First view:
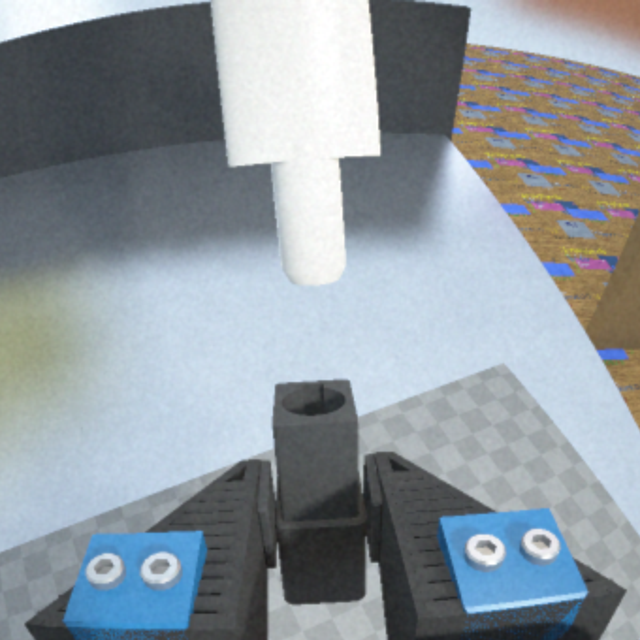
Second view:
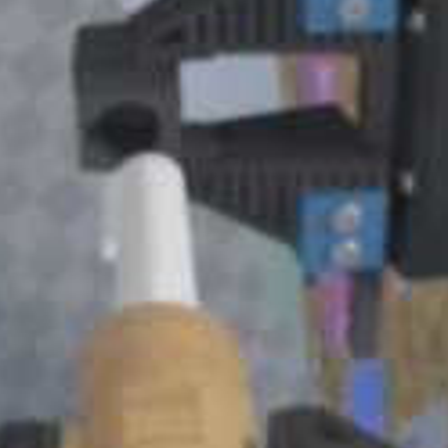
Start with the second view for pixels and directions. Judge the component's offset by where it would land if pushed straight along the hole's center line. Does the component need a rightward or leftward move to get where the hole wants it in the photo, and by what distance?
Leftward, 3.1 mm
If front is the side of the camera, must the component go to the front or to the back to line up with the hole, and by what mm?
To the back, 1.5 mm.
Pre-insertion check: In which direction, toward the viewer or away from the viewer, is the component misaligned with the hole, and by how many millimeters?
Toward the viewer, 1.5 mm
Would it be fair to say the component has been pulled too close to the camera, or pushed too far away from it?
pulled
